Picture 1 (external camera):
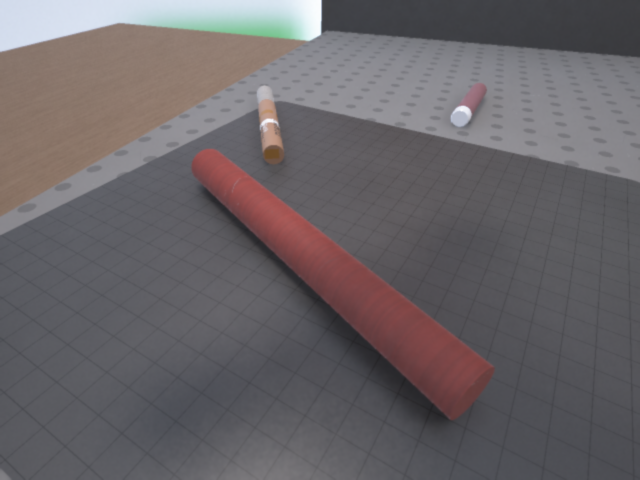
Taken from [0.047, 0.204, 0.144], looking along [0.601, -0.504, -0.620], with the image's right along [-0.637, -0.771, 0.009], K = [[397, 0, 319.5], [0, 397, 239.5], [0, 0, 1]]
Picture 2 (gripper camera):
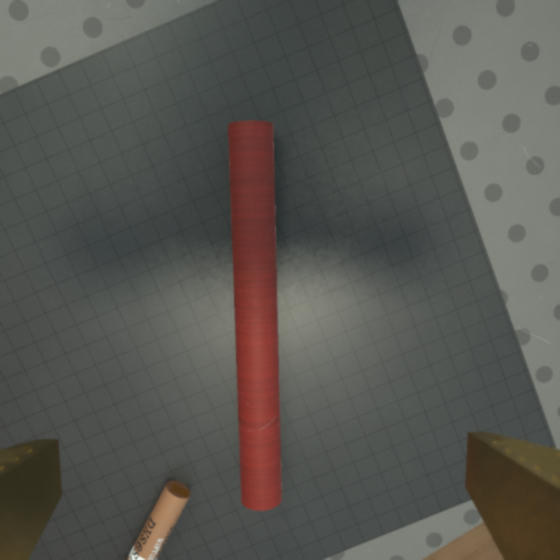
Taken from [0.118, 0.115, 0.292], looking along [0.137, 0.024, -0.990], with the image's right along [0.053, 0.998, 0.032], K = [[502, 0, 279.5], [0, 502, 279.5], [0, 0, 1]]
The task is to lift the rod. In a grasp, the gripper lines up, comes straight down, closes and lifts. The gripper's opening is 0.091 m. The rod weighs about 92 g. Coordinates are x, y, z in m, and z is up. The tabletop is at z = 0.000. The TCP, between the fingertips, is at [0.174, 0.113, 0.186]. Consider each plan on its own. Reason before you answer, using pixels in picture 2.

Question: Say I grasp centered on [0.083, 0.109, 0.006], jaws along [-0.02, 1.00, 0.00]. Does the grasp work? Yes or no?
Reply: Open fingertips: [167, 154] and [331, 143]
Their height above the table: 0.006 m
Way in: clear.
The fingers overlap it by 0.018 m from their tips.
Width at the pads: 0.024 m
Once gripped, the pads press on it head-on.
Weight: about 92 g
Center of mass: [256, 321], 0.096 m horizontally from the middle of where it's gripped
The pads can hold that.
Answer: Yes

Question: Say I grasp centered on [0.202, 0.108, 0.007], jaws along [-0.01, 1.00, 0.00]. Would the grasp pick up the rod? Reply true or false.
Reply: Open fingertips: [182, 361] and [337, 351]
Their height above the table: 0.007 m
Way in: clear.
The fingers overlap it by 0.017 m from their tips.
Width at the pads: 0.024 m
Once gripped, the pads press on it head-on.
Weight: about 92 g
Center of mass: [256, 321], 0.022 m horizontally from the middle of where it's gripped
The pads can hold that.
Answer: true

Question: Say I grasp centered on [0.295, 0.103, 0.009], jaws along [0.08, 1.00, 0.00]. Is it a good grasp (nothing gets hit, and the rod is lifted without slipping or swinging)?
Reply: Open fingertips: [184, 507] and [334, 507]
Their height above the table: 0.009 m
Way in: a finger hits the marker at [174, 503].
Answer: No

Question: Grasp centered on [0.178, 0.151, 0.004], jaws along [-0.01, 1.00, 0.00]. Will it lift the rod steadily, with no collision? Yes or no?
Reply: Open fingertips: [253, 316] and [407, 306]
Their height above the table: 0.004 m
Way in: a finger hits the rod at [253, 336].
Answer: No

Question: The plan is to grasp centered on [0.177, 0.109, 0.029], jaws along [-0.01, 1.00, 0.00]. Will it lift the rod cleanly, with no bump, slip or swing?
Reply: Open fingertips: [174, 329] and [344, 318]
Their height above the table: 0.029 m
Way in: clear.
Between the pads: nothing. They close 0.005 m short of it.
Answer: No
